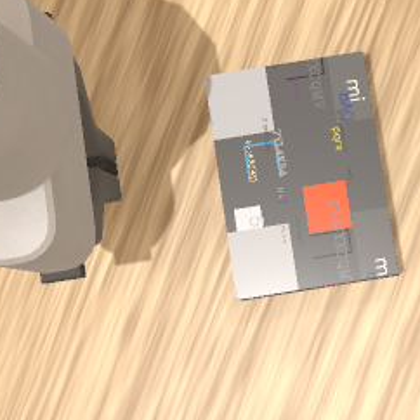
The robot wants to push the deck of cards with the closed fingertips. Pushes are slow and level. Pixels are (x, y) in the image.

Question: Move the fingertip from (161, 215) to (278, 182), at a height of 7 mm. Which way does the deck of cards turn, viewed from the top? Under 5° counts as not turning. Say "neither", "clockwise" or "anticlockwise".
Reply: neither
